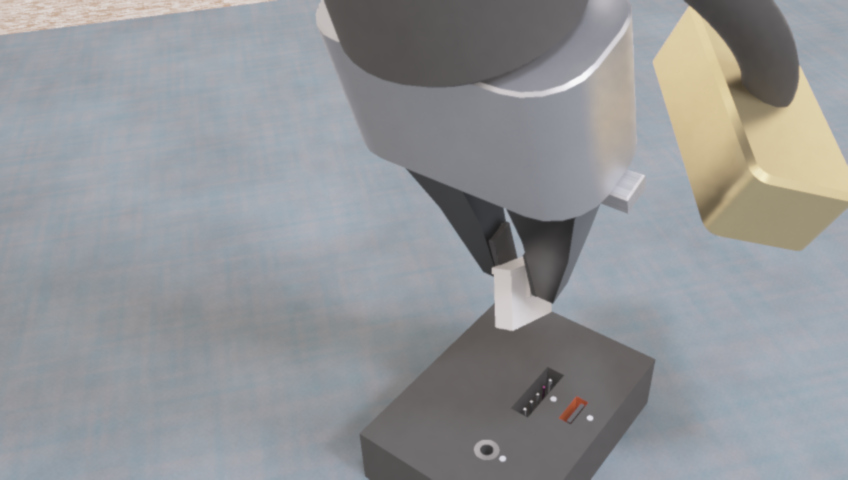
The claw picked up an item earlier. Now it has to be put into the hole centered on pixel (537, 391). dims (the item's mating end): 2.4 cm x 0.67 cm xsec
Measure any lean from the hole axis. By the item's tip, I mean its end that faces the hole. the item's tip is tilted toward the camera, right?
yes
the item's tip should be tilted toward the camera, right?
no
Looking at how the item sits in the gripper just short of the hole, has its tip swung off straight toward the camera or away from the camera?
Its tip has swung 26° toward the camera.
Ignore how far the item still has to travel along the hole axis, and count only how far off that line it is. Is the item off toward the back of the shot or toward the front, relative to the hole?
Toward the back
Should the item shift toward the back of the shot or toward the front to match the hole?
Toward the front
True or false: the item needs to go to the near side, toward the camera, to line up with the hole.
True
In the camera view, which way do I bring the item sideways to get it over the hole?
To the right
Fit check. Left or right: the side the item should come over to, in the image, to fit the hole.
Right
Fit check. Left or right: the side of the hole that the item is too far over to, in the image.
Left
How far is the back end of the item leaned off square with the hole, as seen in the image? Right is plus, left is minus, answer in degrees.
-4°
